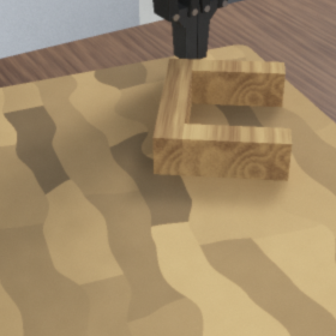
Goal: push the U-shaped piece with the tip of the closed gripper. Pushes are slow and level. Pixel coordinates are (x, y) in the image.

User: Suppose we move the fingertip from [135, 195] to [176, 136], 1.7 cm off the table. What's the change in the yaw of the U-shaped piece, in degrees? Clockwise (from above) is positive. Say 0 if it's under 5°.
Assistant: 0
